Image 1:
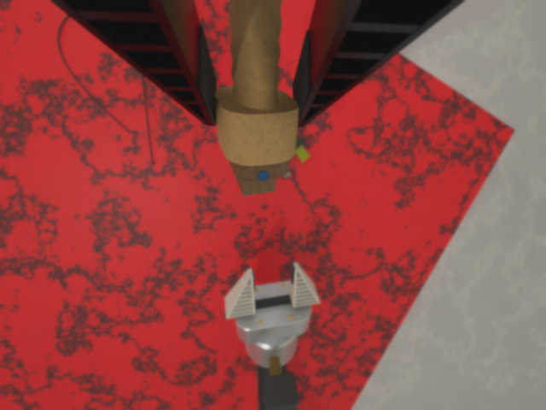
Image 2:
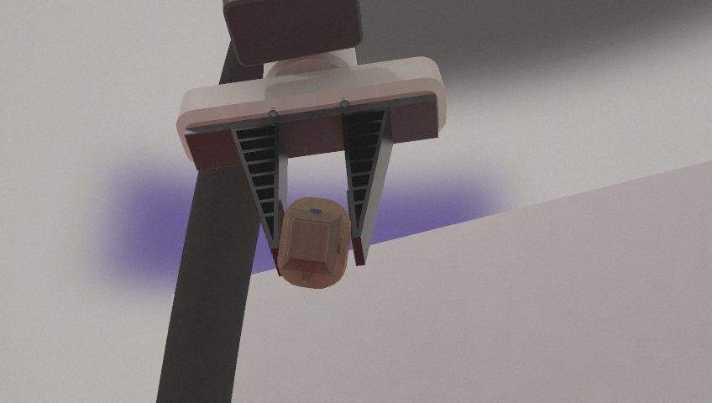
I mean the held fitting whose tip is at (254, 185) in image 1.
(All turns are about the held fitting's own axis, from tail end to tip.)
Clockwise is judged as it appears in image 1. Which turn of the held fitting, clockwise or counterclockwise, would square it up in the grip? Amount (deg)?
clockwise, 15°

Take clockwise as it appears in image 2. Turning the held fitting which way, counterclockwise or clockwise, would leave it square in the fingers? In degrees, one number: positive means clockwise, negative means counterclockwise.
-15

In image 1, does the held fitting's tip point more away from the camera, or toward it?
away

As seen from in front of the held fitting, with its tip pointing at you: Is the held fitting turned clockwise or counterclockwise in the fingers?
clockwise
